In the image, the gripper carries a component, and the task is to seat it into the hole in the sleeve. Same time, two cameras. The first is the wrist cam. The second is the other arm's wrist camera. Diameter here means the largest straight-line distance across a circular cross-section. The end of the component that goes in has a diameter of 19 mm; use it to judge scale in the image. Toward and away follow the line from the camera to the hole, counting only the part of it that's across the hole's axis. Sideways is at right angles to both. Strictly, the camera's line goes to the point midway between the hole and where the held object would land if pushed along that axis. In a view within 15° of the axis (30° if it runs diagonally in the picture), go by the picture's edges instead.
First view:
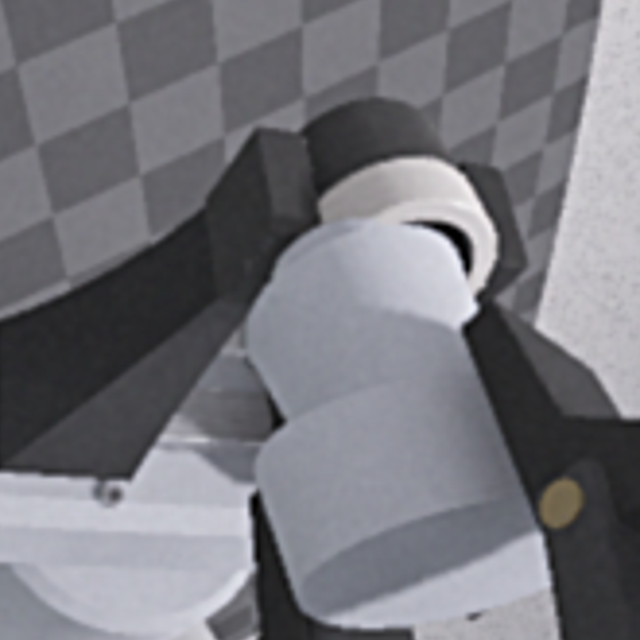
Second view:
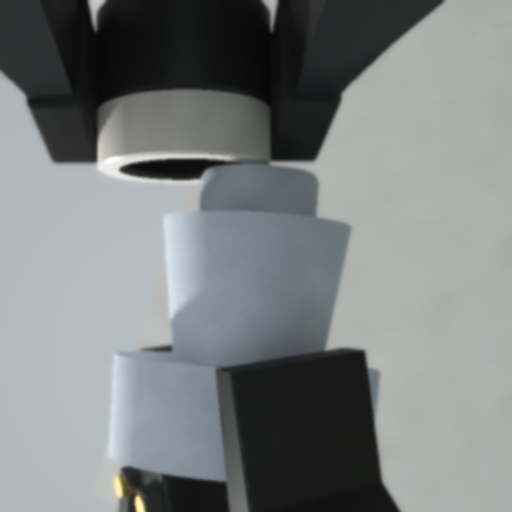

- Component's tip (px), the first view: (335, 267)
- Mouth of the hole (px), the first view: (406, 275)
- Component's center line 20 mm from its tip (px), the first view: (388, 381)
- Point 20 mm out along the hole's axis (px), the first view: (454, 383)
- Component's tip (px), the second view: (260, 175)
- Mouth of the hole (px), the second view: (184, 170)
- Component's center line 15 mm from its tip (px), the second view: (253, 268)
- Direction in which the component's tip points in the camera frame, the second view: [0.06, -0.99, -0.08]
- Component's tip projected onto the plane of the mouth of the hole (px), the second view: (260, 170)
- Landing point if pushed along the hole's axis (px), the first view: (333, 263)
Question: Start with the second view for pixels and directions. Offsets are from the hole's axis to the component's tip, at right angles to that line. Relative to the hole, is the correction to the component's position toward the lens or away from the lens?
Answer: Toward the lens
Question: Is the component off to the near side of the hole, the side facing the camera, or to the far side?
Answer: far
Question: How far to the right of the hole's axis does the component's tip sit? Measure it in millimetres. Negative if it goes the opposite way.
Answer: 12.2
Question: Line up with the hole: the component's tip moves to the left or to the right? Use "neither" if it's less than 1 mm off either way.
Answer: Left
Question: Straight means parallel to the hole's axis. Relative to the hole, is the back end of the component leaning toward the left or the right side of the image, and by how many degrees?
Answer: Toward the left side, 4.0 degrees
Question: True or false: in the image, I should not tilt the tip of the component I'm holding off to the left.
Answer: False
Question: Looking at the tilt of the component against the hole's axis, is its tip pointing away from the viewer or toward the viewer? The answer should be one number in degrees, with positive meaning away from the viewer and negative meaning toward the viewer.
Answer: 1.1
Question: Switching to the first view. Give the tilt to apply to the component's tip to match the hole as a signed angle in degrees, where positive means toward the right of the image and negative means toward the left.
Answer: +2.4°
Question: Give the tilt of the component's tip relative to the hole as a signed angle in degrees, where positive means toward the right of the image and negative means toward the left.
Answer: -2.4°
